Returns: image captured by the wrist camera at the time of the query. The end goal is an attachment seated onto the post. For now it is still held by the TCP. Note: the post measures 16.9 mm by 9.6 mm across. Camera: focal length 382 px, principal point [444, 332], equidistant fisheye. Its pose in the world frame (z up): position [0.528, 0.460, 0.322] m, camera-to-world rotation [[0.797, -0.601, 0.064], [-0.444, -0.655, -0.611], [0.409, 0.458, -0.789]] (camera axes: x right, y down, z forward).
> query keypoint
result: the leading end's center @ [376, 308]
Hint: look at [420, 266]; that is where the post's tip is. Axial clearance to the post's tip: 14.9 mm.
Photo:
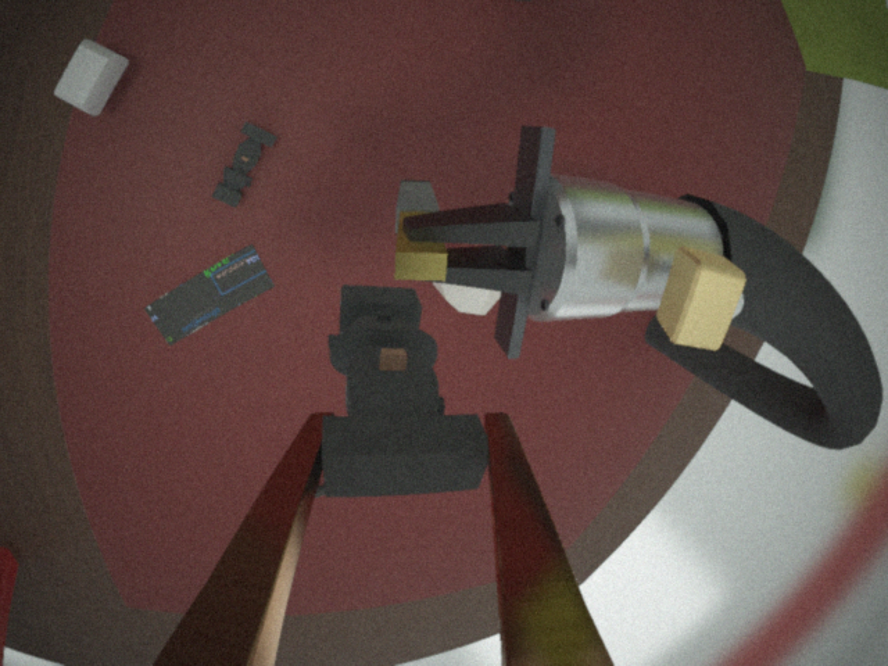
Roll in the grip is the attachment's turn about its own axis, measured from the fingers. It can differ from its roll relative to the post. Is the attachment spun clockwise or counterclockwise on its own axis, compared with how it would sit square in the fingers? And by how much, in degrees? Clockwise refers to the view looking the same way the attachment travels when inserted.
Clockwise, 11 degrees
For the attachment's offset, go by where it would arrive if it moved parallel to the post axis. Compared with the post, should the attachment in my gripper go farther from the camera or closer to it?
It should go closer to the camera.
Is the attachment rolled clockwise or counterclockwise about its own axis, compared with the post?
Clockwise
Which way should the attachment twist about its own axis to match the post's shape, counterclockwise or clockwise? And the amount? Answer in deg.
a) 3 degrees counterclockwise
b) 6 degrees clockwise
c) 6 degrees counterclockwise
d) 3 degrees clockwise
c
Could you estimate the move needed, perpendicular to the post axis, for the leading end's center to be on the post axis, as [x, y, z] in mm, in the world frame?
[15.2, 0.0, 4.7]
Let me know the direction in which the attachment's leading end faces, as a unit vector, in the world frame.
[0.18, -0.08, -0.98]
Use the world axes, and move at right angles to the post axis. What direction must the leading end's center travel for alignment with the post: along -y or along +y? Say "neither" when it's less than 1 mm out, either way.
neither
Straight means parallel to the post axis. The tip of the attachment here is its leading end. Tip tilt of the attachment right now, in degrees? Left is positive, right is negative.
+8°
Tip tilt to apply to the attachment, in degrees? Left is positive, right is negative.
-8°
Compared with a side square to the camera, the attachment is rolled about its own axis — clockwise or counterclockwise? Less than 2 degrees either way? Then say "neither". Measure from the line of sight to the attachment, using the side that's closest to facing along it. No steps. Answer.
Clockwise
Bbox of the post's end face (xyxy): [394, 252, 447, 280]
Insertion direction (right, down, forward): [-0.08, -0.51, 0.86]
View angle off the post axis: 21 degrees
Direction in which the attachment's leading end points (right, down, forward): [-0.23, -0.50, 0.84]
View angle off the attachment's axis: 27 degrees
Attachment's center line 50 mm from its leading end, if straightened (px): [360, 425]
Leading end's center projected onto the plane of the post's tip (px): [379, 288]
